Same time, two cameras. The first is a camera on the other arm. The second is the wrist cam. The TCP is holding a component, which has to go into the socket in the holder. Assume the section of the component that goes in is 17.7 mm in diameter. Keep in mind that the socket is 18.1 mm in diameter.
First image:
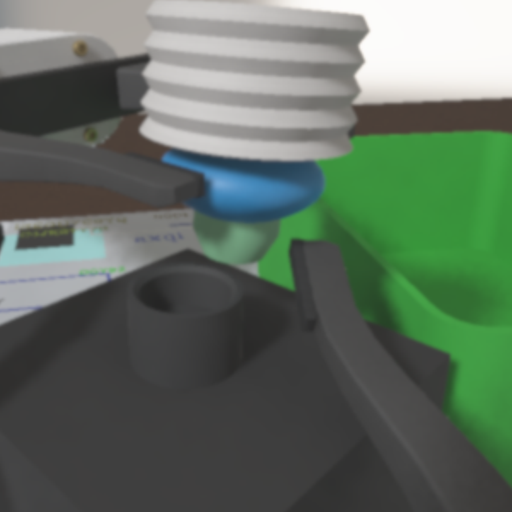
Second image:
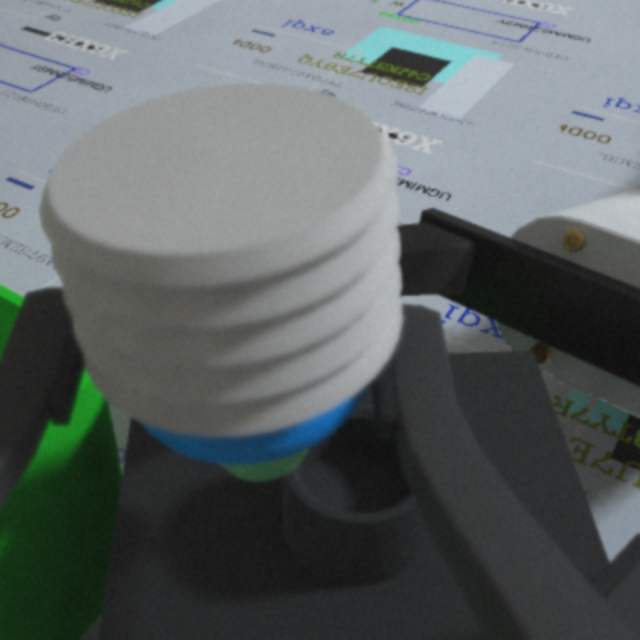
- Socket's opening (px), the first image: (185, 287)
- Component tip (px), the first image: (233, 252)
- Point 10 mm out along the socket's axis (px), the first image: (184, 240)
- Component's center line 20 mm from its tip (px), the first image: (242, 158)
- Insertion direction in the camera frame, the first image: [0.01, 0.94, 0.34]
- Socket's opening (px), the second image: (358, 458)
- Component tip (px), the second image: (263, 446)
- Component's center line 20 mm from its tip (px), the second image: (246, 343)
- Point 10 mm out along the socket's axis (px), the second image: (361, 411)
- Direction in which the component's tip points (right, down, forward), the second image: [0.09, 0.81, 0.58]
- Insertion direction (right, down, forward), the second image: [0.00, 0.80, 0.60]
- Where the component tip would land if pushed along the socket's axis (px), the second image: (263, 460)
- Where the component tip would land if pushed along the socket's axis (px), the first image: (233, 265)
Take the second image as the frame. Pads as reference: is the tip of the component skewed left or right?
Right
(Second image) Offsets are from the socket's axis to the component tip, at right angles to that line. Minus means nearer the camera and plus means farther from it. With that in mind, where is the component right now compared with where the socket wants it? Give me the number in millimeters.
-0.7 mm
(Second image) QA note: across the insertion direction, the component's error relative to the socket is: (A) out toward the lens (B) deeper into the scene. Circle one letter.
A
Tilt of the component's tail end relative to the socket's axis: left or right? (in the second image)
Left
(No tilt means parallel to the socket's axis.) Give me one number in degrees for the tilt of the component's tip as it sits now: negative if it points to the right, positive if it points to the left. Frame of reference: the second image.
-5.1°
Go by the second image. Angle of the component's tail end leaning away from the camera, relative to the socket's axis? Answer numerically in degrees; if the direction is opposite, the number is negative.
1.1
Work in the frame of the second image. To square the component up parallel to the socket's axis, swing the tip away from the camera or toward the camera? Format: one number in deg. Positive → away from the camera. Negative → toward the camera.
1.1
